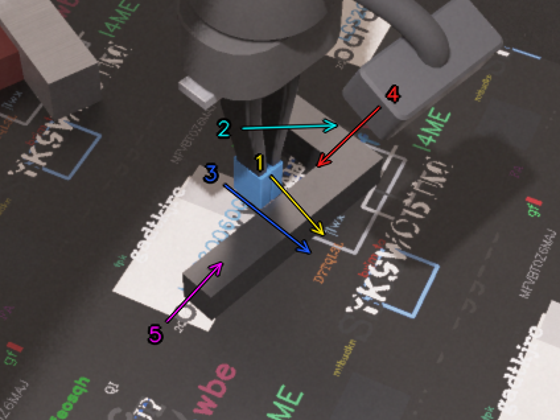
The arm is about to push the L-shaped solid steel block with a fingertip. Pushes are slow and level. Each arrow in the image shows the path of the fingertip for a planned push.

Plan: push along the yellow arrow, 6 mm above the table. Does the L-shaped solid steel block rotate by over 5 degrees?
No.
